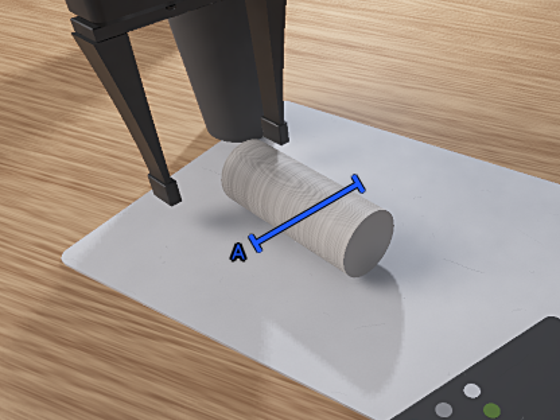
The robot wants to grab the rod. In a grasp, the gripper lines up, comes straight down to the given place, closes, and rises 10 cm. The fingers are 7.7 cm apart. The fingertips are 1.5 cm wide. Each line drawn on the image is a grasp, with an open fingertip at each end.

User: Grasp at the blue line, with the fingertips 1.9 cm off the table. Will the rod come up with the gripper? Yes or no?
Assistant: Yes
